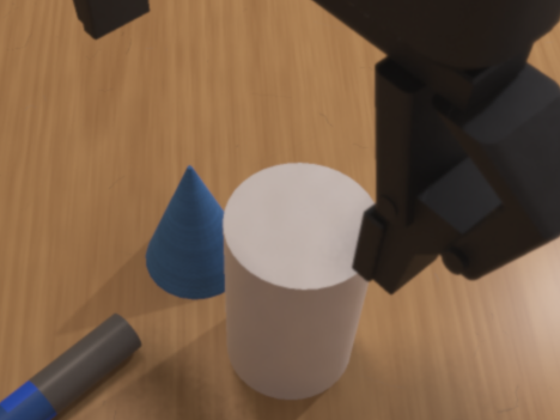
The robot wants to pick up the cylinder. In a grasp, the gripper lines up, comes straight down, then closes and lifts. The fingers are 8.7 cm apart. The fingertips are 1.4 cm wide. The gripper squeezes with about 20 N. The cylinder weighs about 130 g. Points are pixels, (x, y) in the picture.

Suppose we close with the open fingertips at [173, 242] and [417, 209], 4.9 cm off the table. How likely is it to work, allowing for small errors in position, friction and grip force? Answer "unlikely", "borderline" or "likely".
borderline
